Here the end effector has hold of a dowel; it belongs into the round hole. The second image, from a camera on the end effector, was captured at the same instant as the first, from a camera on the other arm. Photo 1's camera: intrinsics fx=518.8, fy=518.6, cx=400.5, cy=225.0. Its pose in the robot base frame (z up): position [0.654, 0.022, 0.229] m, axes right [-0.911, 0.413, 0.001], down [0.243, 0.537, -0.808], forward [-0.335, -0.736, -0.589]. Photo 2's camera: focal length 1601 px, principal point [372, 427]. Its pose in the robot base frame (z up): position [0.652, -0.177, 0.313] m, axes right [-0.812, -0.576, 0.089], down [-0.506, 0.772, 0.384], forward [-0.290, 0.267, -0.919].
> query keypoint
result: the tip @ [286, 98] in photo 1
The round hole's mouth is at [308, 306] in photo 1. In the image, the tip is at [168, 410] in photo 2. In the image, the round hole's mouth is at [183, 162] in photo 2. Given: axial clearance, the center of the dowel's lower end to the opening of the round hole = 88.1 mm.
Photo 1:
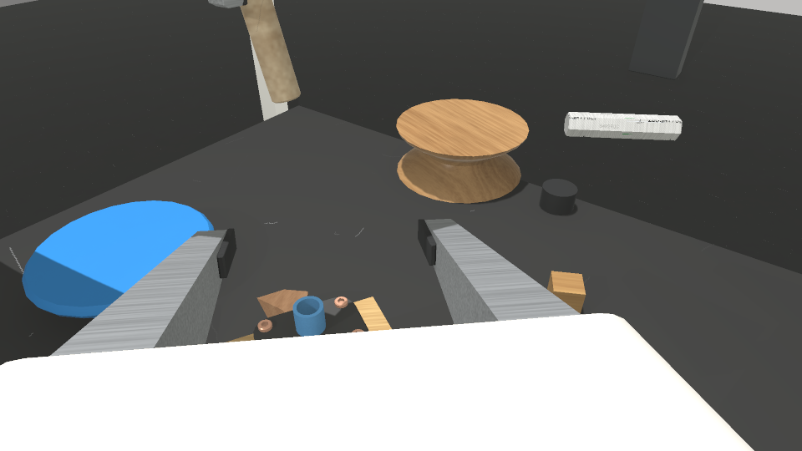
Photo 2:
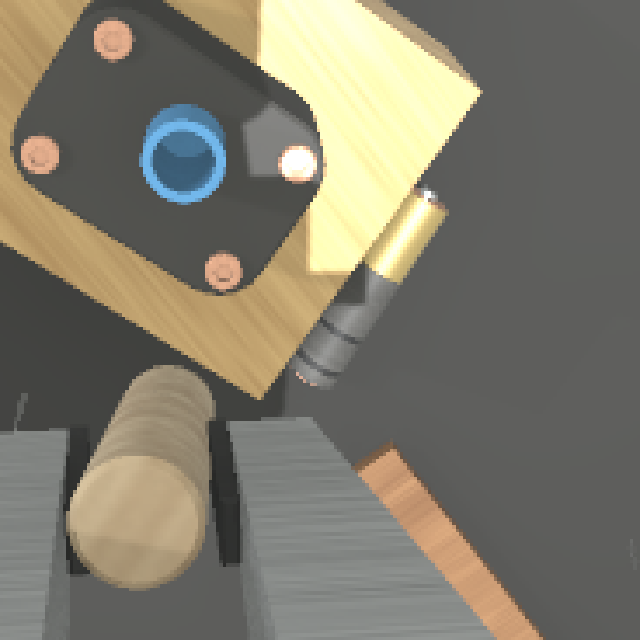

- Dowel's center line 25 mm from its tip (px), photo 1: [258, 10]
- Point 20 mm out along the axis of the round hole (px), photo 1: [302, 268]
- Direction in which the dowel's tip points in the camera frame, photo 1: [0.21, 0.86, 0.47]
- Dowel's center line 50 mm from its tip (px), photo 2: [138, 516]
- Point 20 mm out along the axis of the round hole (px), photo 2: [180, 196]
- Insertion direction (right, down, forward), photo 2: [-0.09, -0.38, 0.92]
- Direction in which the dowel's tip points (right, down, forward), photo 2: [-0.09, -0.15, 0.99]
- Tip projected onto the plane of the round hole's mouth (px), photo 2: [185, 185]
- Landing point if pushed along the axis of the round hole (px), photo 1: [315, 309]
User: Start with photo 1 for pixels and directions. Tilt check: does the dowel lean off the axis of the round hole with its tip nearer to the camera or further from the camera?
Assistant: Nearer
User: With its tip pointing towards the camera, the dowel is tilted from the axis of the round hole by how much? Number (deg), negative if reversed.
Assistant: 10
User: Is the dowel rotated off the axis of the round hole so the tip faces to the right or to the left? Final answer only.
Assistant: Right
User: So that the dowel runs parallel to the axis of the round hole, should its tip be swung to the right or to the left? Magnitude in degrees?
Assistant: Left, 10 deg
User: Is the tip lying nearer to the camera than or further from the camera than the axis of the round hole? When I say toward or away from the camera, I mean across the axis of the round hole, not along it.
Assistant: Nearer
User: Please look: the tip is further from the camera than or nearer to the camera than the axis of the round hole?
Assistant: Nearer
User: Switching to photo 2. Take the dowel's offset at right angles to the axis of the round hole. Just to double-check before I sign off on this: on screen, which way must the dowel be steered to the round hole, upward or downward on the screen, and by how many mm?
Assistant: Upward, 4 mm
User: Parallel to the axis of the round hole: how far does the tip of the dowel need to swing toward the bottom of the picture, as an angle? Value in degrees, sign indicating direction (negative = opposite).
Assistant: -14
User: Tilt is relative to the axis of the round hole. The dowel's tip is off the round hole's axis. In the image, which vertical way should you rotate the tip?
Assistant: Up
